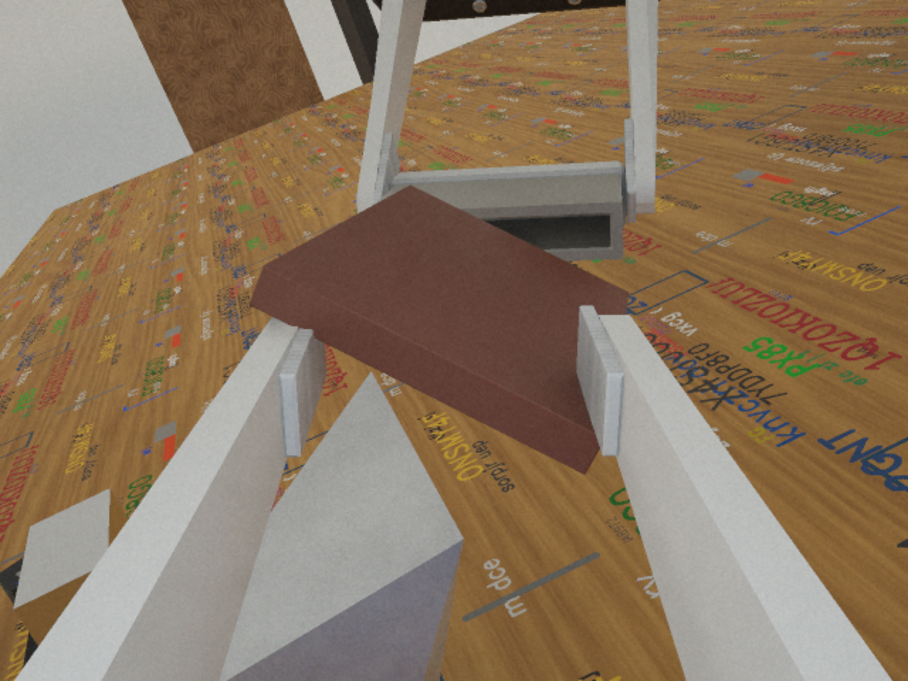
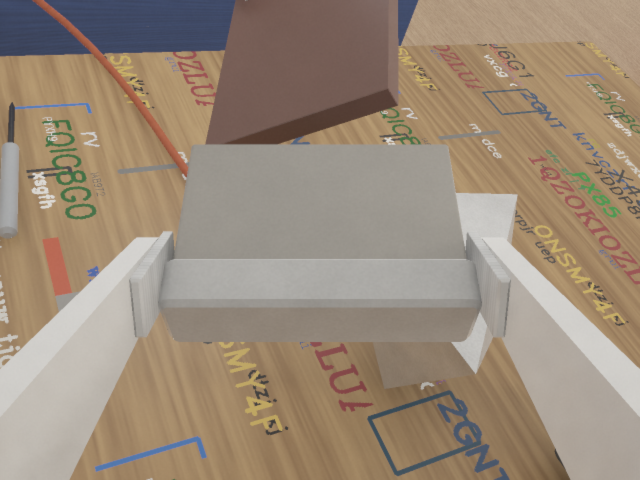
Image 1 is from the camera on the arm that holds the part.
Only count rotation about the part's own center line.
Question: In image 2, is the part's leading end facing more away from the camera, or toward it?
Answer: toward
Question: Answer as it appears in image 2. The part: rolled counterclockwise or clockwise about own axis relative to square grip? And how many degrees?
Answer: counterclockwise, 24°
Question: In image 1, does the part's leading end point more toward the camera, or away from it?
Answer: away
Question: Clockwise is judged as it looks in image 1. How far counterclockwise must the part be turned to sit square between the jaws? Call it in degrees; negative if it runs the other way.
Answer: 24
